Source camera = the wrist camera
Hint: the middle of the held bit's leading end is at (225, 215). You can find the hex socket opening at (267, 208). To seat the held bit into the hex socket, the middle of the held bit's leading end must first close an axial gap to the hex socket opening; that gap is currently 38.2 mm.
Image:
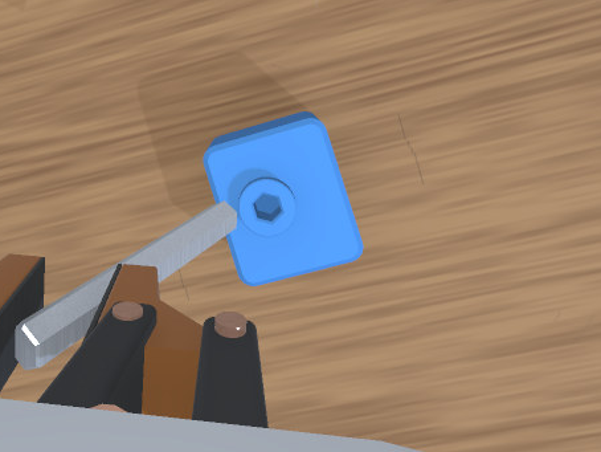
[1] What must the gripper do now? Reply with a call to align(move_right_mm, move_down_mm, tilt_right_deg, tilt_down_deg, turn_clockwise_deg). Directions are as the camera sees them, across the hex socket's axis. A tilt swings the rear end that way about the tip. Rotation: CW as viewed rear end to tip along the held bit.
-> align(10.8, 7.4, 27, -7, -21)
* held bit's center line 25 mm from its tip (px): (165, 255)
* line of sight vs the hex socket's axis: 14.2°
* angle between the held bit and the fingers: 30.8°
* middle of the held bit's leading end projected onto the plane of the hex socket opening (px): (232, 183)
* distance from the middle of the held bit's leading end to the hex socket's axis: 13.0 mm
